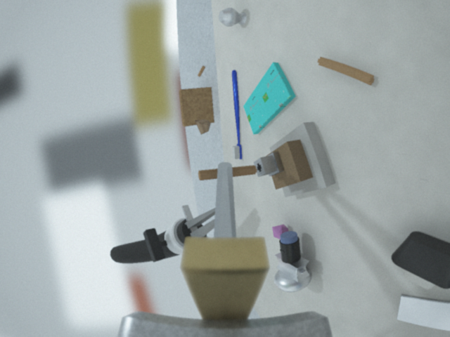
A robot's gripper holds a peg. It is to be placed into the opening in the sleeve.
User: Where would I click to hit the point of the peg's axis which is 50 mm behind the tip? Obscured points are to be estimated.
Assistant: (200, 175)
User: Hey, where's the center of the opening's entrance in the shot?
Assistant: (259, 167)
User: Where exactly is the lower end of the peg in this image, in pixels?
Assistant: (255, 169)
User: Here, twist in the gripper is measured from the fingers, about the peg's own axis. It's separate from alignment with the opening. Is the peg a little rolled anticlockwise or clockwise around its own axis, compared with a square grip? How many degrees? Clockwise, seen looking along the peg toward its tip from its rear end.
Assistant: Hard to tell from this view: probably between 8° anticlockwise and 61° anticlockwise. I'd look again from closer, or from another side.
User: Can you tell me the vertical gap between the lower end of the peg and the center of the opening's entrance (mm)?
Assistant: 5.5 mm
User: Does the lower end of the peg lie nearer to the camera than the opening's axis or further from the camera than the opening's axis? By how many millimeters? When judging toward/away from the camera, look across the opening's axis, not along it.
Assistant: Nearer, 1.5 mm
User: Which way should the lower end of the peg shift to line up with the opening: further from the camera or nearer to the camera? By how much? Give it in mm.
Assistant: Further, 1.5 mm
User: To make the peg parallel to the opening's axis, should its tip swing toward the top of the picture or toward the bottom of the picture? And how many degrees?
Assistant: Up, 6°
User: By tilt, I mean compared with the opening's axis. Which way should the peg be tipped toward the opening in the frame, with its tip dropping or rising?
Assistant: rising
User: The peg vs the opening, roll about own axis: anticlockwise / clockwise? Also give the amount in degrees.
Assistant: Can't tell exactly from this view: probably between 41° clockwise and 13° anticlockwise. A closer look or another angle would help.
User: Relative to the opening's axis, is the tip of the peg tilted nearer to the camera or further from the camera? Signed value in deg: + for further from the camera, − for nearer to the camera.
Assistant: -1
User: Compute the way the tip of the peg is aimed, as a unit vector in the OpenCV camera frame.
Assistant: [0.95, -0.09, 0.31]
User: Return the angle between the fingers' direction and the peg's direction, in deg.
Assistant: 72°
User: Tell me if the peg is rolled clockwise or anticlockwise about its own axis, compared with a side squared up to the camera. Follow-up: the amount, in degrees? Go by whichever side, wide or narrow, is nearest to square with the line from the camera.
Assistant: Hard to tell from this view: probably between 45° clockwise and 9° anticlockwise. I'd look again from closer, or from another side.
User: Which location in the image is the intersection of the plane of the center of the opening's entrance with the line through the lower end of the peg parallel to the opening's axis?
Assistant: (260, 168)
